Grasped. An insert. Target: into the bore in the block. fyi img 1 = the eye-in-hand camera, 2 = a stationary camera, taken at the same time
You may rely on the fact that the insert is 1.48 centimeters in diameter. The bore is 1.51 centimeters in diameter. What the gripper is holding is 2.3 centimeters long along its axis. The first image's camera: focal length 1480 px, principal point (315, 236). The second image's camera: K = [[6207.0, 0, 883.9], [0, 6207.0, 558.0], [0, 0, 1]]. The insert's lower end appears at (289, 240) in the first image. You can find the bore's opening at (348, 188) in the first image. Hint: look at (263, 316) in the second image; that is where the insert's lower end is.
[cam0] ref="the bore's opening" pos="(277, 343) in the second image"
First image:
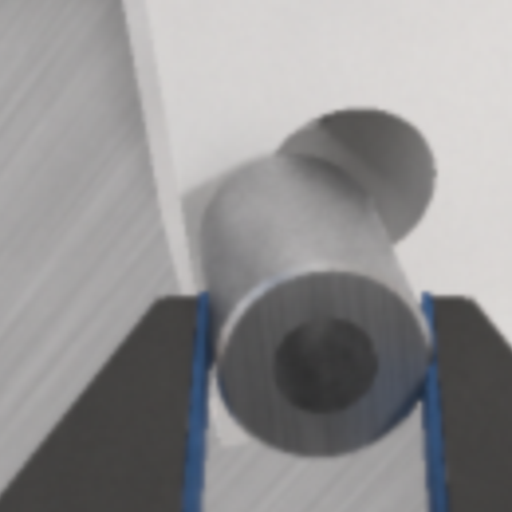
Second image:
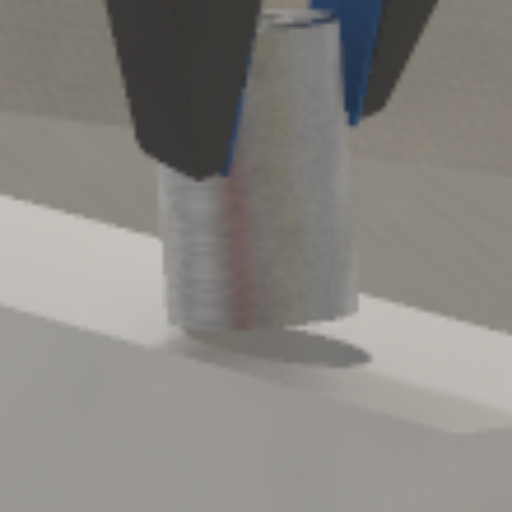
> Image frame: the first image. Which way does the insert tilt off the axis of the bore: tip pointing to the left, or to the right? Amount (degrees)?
1 degree right
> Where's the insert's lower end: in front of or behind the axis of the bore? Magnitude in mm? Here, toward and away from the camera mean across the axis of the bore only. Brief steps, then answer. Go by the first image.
The first image: tip at (289, 240), bore at (348, 188)
The second image: tip at (263, 316), bore at (277, 343)
Let g be the gap along the axis, d the offset away from the first image's camera, and s the offset to the right in the first image
s ≈ -6.1 mm
In the first image it looks 1.8 mm out along the axis: 0.57 g + 0.82 d + 0.04 s = 1.8
In the second image it looks 1.9 mm out along the axis: 0.98 g - 0.05 d + 0.17 s = 1.9
Solving: g = 3.0 mm, d = 0.4 mm
Answer: 0.4 mm behind
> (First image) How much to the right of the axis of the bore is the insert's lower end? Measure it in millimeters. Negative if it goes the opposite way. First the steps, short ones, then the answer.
Tip at (289, 240), bore at (348, 188)
Gap along the axis ≈ 3.0 mm
Pushed straight in, it lands at (282, 220)
Its miss has a component of 73.8 px to the left
Scale that way ≈ 12.05 px/mm
Offset = 73.8 / 12.05 = 6.1 mm
Answer: -6.1
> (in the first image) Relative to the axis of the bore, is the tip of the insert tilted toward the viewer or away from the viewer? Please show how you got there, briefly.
If it were straight, the insert would be seen about 36° from end-on
It's seen about 22° from end-on
Its tail end leans 36 - 22 = 14° toward the viewer, so its tip points away from the viewer
Answer: Away
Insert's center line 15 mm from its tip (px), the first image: (311, 316)
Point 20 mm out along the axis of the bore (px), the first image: (415, 331)
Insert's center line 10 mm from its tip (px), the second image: (254, 187)
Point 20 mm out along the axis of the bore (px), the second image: (318, 93)
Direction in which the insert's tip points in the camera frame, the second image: [0.05, 0.98, 0.17]
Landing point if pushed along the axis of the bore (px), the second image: (256, 353)
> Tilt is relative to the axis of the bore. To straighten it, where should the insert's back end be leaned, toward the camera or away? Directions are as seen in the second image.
It should be leaned toward the camera.
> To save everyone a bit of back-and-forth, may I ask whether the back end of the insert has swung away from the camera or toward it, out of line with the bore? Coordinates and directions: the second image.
Away
